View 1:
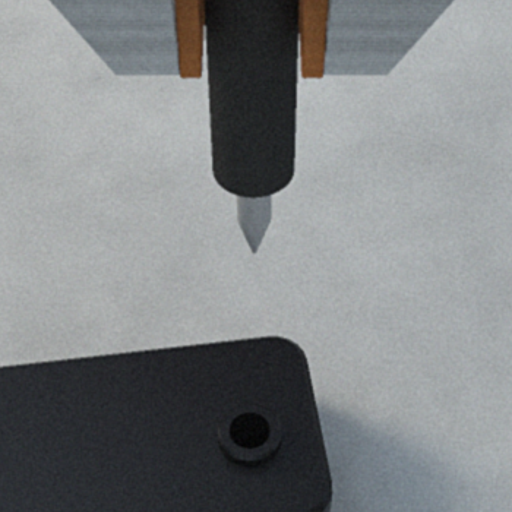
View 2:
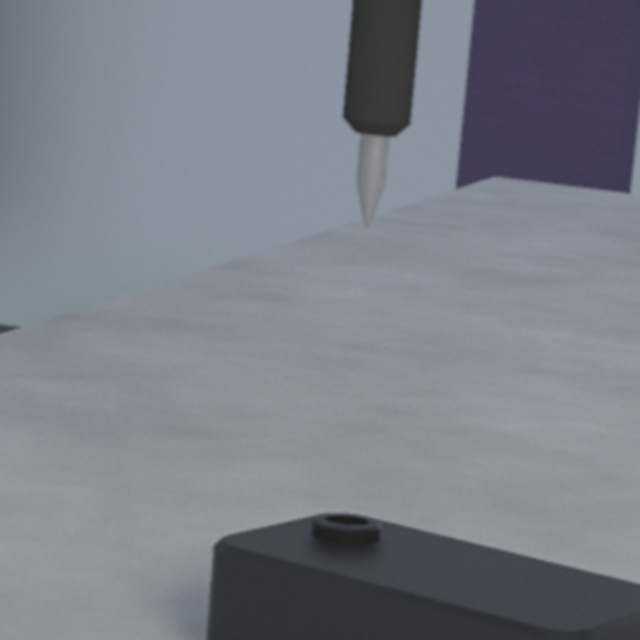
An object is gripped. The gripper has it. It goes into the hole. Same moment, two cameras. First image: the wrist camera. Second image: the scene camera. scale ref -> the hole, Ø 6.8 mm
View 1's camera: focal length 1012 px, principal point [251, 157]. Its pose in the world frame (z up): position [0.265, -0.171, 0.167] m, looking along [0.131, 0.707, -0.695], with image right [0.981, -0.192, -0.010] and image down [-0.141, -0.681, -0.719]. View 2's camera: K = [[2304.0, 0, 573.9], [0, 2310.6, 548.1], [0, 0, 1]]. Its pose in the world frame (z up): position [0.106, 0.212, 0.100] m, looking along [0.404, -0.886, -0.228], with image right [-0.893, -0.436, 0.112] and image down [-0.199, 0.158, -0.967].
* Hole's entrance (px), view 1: [249, 430]
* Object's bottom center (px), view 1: [254, 251]
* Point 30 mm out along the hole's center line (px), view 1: [247, 318]
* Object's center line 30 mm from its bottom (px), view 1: [252, 77]
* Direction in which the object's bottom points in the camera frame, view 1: [0.01, 0.72, 0.70]
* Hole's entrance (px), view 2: [347, 520]
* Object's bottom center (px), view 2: [366, 227]
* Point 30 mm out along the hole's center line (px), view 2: [364, 325]
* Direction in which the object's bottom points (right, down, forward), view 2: [-0.11, 0.97, 0.23]
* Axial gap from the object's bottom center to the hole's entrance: 44.3 mm
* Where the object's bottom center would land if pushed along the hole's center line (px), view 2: [340, 518]
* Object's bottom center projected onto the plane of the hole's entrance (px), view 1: [256, 428]
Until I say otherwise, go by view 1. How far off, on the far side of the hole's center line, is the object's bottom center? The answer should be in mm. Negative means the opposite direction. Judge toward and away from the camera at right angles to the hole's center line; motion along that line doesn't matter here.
0.3
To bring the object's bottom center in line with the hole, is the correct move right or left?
Left
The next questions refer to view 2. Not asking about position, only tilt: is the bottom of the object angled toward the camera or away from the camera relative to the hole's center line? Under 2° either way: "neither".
neither
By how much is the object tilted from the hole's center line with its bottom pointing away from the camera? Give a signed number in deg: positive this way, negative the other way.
0
